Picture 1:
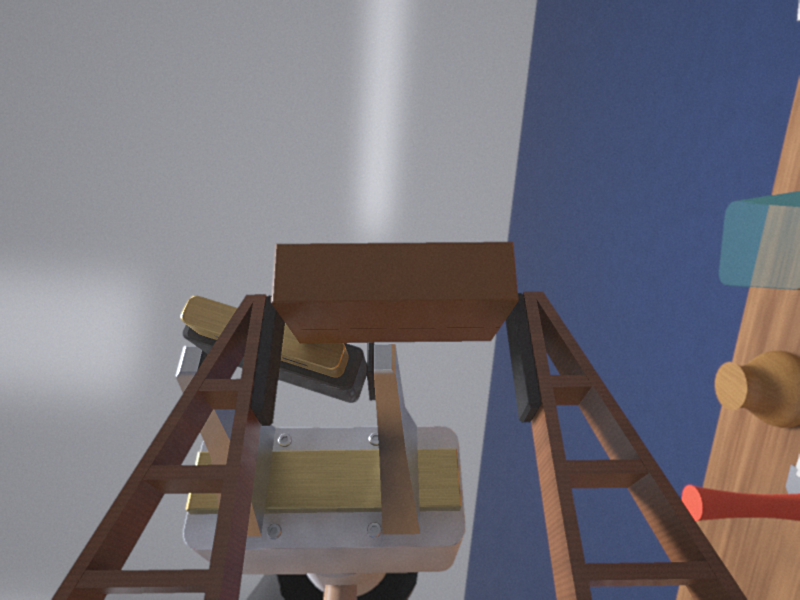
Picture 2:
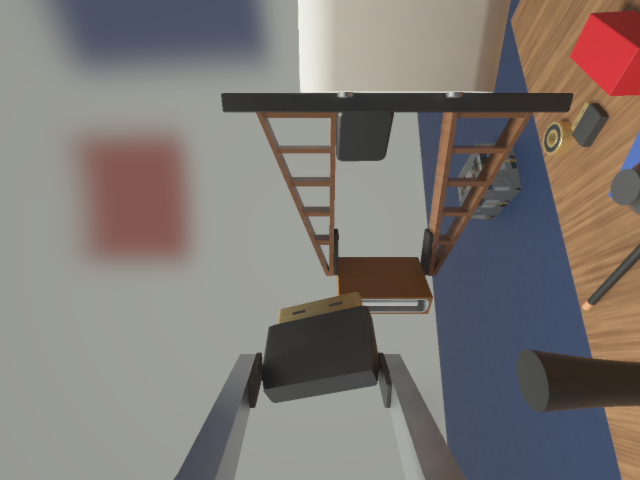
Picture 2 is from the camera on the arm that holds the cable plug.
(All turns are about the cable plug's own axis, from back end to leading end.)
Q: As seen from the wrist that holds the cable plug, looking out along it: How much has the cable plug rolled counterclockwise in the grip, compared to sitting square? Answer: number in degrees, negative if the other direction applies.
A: 18.3

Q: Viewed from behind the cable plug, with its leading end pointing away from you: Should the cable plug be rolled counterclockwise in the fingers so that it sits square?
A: No

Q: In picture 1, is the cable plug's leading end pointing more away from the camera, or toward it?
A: Toward

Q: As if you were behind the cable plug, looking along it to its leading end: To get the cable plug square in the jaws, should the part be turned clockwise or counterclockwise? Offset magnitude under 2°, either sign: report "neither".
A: Clockwise

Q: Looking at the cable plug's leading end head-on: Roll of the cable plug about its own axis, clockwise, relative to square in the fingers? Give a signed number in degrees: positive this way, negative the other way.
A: 18.3
